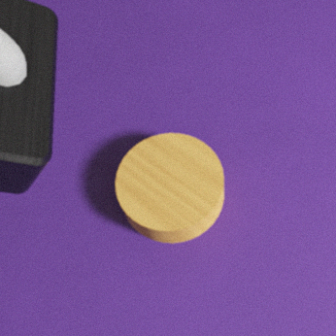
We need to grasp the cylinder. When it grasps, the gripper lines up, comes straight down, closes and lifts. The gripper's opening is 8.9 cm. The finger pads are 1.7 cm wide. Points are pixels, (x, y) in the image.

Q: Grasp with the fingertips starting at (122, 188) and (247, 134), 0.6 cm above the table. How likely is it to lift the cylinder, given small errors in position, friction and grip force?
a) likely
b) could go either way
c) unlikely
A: c
